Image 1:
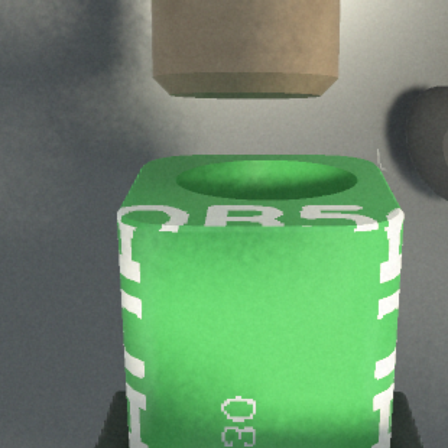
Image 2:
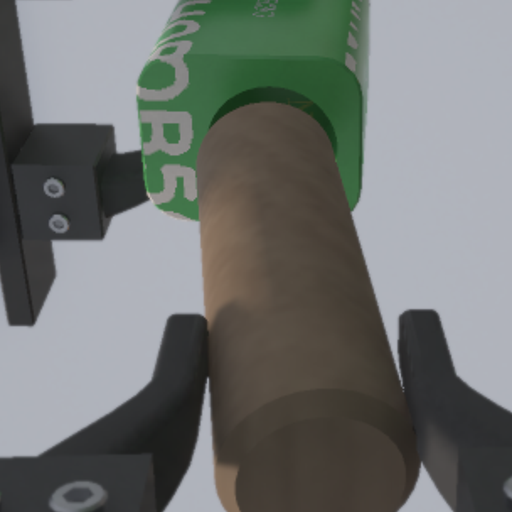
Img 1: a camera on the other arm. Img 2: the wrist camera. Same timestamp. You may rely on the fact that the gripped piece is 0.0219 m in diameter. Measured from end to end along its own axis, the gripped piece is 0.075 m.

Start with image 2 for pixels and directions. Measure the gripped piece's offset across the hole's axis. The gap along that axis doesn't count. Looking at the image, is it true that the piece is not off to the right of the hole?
Yes

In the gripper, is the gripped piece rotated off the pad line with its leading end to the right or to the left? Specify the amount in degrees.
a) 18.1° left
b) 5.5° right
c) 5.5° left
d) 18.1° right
c

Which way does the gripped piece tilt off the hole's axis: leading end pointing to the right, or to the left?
Left

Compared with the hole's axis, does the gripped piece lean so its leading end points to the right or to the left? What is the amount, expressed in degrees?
Left, 10.1°

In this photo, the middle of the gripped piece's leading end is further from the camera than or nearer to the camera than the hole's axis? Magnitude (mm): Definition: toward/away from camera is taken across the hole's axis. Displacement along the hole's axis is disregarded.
Nearer, 2.4 mm

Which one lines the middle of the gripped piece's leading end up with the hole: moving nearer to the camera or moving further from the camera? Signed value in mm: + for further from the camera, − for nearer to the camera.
2.4

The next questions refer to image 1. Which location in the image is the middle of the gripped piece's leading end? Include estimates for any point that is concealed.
(245, 95)

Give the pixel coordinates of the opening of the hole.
(266, 178)

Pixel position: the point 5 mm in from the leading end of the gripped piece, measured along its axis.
(245, 51)

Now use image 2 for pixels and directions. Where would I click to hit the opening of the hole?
(271, 148)

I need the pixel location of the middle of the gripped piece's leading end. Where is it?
(264, 160)

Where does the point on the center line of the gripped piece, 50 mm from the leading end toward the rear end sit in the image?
(296, 342)

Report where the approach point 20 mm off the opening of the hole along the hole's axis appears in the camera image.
(259, 205)

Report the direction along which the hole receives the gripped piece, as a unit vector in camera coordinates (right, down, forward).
[0.06, -0.52, 0.85]

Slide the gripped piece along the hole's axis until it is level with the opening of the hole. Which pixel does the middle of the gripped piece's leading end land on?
(270, 134)

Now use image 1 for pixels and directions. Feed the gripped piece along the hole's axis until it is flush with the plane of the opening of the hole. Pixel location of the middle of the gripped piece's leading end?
(245, 178)
